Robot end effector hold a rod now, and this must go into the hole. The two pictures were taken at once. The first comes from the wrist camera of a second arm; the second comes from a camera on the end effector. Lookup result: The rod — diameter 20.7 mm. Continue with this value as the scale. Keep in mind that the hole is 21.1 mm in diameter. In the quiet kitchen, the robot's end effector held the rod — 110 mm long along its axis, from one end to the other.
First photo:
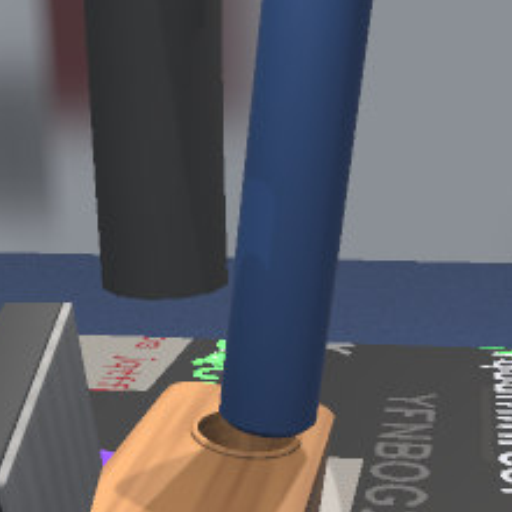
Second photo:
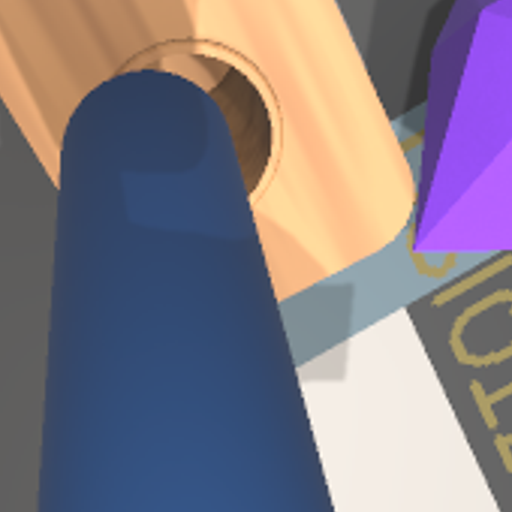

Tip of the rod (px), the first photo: (267, 421)
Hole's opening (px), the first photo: (246, 430)
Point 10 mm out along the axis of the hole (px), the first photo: (252, 386)
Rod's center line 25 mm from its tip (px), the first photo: (280, 308)
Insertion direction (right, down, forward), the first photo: [-0.14, 0.95, 0.29]
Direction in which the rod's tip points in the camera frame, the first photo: [-0.13, 0.95, 0.28]
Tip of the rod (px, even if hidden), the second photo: (146, 154)
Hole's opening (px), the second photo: (186, 142)
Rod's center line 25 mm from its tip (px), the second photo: (154, 231)
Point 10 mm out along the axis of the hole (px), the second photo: (190, 169)
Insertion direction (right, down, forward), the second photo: [0.00, -0.58, 0.81]
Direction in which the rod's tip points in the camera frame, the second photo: [-0.02, -0.58, 0.81]
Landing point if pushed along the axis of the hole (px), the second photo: (145, 144)
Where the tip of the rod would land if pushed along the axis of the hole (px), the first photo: (264, 438)
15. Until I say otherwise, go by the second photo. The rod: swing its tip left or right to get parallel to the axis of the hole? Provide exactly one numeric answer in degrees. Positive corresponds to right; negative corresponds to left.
0.9
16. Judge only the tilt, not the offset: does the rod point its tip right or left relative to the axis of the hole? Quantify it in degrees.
0.9° left
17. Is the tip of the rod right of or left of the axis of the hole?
Left
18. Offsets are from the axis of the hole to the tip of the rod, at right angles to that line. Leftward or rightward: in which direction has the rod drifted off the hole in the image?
Leftward
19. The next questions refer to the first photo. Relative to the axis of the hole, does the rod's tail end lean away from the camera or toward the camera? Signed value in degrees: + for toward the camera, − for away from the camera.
-0.6
